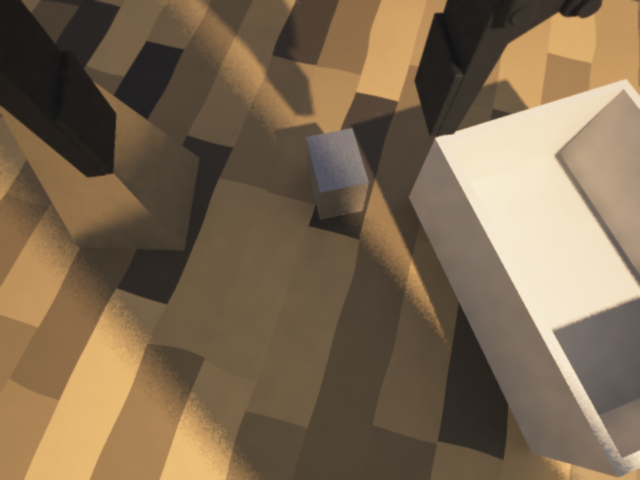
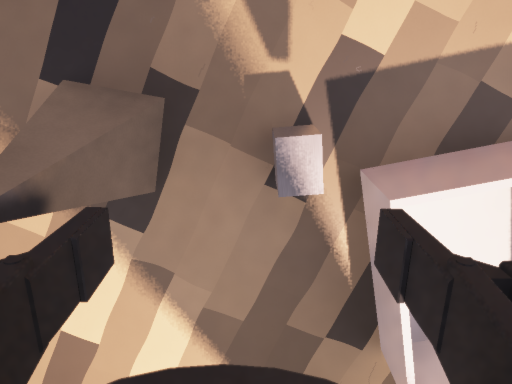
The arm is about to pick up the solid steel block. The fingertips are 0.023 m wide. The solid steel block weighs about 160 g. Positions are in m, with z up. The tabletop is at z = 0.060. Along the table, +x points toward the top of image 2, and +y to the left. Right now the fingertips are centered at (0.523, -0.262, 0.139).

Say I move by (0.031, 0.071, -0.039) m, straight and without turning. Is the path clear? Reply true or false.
false
